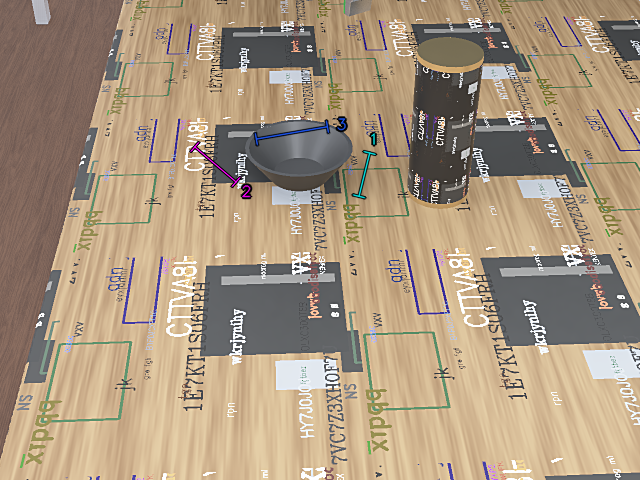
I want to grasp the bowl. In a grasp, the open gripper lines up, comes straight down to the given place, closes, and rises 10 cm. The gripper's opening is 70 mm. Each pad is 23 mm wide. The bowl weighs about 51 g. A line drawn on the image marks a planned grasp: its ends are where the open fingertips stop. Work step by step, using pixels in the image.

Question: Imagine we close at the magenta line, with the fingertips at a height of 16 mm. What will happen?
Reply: Open fingertips: (194, 146) and (236, 181)
Way in: clear.
Between the pads: nothing. They close 5 mm to the side of it.
Answer: The fingers miss it, and close on air.
